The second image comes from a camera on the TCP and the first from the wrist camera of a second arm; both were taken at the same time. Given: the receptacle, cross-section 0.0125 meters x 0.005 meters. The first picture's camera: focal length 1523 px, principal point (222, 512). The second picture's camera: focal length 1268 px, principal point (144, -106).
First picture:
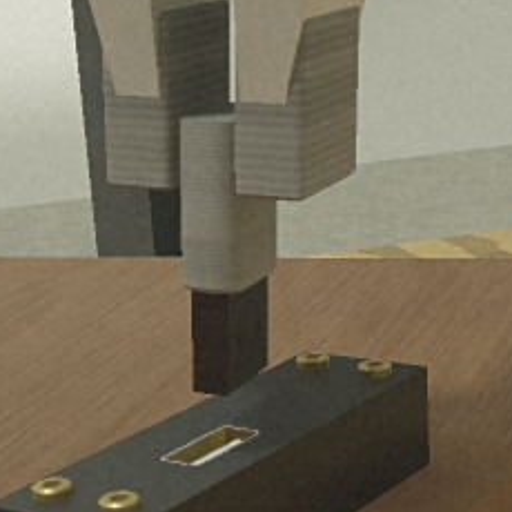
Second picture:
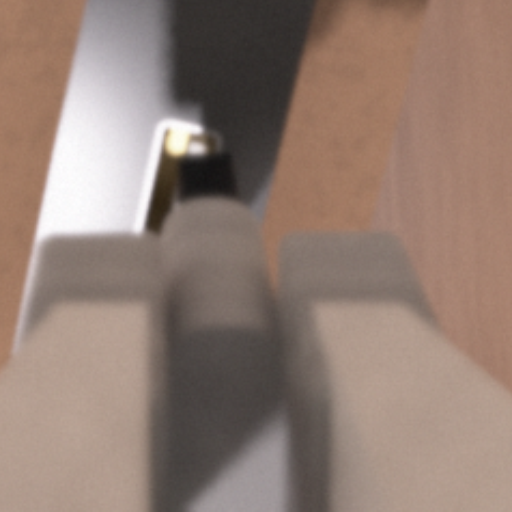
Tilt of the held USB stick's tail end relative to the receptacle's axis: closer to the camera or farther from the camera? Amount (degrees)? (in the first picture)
1 deg closer

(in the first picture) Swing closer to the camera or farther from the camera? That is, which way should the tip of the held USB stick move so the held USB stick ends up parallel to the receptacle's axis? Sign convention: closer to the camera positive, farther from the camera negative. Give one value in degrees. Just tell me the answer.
1

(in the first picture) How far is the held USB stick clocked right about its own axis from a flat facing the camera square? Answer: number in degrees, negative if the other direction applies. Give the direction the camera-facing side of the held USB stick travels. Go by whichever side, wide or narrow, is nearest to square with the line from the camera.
-24

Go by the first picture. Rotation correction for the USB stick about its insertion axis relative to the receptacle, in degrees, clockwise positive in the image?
+12
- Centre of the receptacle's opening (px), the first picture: (211, 445)
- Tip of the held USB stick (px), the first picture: (231, 379)
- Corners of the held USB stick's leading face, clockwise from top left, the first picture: (191, 392), (234, 362), (268, 367), (228, 397)
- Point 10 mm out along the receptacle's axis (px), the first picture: (204, 364)
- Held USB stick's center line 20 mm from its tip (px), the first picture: (229, 207)
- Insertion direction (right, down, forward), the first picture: [0.07, 0.93, 0.37]
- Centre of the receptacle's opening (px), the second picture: (176, 195)
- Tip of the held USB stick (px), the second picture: (204, 220)
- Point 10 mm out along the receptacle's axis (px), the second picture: (170, 245)
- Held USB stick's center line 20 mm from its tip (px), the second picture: (216, 346)
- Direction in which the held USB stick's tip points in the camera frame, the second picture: [0.00, -0.17, 0.99]
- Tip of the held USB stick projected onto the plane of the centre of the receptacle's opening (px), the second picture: (206, 182)
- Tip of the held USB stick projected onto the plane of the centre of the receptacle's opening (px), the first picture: (236, 443)
